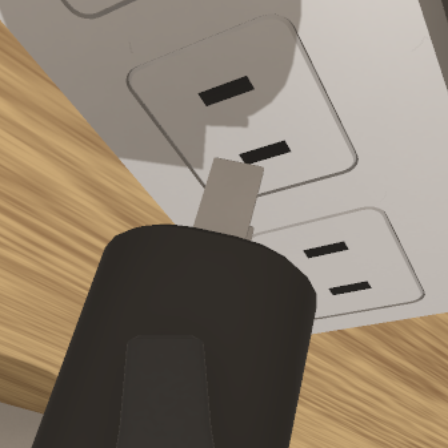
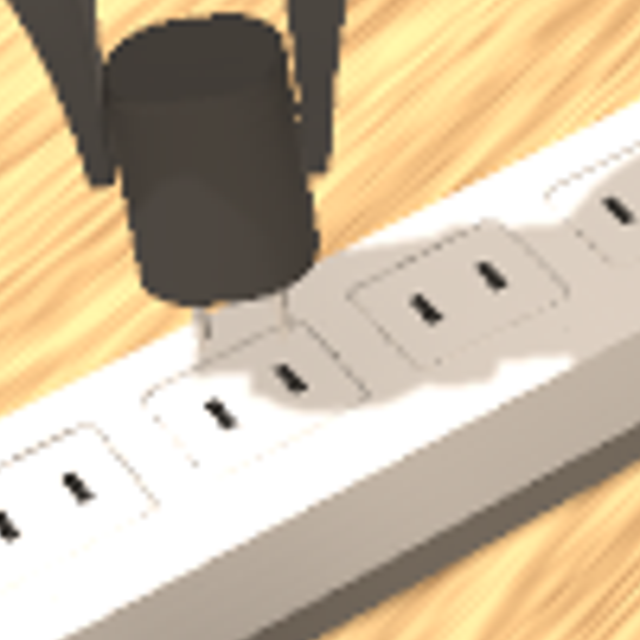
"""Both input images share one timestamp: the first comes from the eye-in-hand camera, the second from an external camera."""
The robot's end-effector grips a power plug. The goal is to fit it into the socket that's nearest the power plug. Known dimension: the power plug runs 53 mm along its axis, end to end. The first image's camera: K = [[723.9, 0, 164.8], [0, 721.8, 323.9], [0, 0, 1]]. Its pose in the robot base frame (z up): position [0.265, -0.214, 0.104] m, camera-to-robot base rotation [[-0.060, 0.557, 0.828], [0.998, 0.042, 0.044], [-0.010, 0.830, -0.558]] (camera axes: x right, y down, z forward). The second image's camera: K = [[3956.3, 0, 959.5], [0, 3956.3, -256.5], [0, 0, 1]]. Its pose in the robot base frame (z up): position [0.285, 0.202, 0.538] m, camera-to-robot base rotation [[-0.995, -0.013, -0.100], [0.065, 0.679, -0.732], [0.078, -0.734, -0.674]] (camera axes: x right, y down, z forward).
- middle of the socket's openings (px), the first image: (246, 123)
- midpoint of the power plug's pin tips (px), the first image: (235, 195)
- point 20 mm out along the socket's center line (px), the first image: (235, 236)
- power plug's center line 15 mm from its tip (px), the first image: (209, 290)
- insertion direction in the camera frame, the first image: [0.13, -0.86, 0.50]
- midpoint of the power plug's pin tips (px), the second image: (245, 336)
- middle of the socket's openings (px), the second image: (255, 396)
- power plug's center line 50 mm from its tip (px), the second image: (195, 74)
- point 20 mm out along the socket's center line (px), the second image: (241, 307)
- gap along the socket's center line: 13.1 mm
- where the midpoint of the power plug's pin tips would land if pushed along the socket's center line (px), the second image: (254, 394)
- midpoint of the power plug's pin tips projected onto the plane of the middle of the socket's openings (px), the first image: (242, 124)
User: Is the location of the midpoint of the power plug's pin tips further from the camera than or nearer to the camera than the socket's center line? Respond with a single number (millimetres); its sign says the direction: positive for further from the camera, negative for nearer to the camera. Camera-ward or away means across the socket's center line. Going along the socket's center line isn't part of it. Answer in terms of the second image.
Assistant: 0.5
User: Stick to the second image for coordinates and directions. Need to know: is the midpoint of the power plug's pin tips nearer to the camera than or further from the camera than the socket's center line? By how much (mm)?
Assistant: further, 0.5 mm
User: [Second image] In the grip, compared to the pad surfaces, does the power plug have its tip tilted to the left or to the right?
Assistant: right
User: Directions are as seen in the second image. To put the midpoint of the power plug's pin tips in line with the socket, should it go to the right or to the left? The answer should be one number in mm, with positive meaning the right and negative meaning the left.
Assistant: 0.2
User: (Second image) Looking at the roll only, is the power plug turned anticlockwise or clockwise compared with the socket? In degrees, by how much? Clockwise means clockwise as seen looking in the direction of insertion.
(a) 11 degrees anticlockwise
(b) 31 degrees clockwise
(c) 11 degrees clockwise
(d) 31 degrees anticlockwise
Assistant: b
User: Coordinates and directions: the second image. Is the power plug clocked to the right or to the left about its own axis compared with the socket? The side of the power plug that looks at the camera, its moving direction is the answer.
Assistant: left
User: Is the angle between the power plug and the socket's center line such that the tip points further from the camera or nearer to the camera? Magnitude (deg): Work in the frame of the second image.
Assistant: nearer, 8 degrees
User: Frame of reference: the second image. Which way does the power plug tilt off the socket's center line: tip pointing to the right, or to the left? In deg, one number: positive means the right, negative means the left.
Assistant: 1
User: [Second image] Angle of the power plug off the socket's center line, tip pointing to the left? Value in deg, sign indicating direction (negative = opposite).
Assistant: -1
